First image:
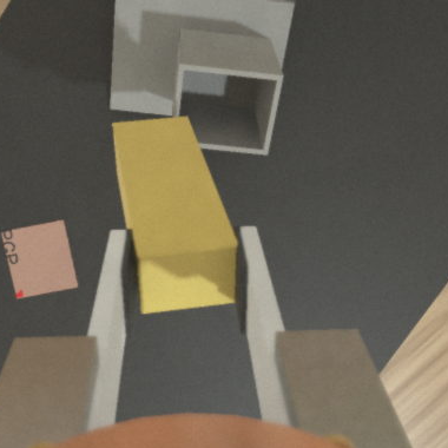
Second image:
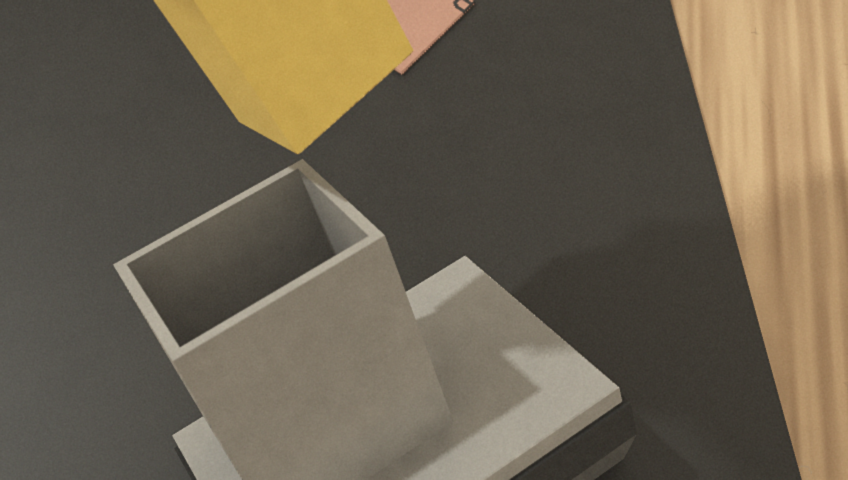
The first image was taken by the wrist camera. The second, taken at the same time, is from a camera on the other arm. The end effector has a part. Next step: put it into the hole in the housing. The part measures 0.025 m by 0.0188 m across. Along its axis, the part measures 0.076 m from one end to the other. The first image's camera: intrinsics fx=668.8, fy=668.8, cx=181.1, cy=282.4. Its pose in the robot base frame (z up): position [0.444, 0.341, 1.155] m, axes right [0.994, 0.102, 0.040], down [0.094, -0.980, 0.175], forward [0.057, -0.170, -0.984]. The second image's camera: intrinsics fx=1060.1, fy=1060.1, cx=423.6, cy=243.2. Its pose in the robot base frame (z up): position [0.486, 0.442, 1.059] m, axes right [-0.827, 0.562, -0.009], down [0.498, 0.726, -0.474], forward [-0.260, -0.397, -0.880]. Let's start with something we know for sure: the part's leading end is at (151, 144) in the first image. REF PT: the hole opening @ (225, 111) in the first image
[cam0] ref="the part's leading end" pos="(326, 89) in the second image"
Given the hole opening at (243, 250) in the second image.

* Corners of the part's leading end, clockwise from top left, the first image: (114, 123), (185, 117), (186, 164), (118, 171)
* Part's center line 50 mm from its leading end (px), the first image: (173, 224)
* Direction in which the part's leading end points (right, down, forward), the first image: [-0.16, -0.61, 0.78]
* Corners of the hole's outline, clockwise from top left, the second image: (126, 264), (297, 168), (368, 236), (179, 347)
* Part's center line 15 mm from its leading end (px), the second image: (280, 15)
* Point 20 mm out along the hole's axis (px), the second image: (193, 147)
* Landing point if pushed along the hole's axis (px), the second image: (349, 150)
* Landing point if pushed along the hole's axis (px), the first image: (152, 130)
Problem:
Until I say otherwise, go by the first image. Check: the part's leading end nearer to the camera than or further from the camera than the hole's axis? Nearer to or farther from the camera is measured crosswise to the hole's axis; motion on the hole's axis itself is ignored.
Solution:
Further
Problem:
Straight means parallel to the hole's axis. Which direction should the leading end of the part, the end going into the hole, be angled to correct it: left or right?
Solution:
right
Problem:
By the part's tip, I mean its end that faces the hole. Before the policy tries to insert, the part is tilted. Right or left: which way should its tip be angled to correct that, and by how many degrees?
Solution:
Right, 10 degrees
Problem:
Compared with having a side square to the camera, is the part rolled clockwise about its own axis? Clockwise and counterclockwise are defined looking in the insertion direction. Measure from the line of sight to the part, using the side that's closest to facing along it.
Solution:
Yes
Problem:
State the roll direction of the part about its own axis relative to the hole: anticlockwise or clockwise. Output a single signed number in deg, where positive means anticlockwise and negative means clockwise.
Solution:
8
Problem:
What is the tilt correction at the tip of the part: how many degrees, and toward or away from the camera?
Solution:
3° away from the camera
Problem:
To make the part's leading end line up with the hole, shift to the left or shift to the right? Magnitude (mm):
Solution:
Right, 25.5 mm
